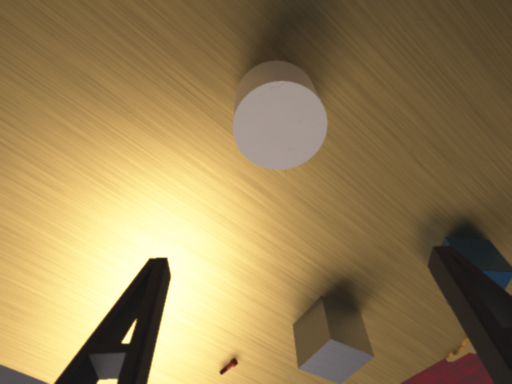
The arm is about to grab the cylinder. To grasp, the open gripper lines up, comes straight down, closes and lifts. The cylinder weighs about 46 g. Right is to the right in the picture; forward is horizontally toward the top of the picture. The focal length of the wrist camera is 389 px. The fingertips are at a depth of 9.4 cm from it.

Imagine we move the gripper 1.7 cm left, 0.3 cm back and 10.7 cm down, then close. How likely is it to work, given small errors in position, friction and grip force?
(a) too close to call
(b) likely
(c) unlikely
c

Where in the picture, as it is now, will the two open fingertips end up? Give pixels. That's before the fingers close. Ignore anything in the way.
(172, 115) and (303, 110)
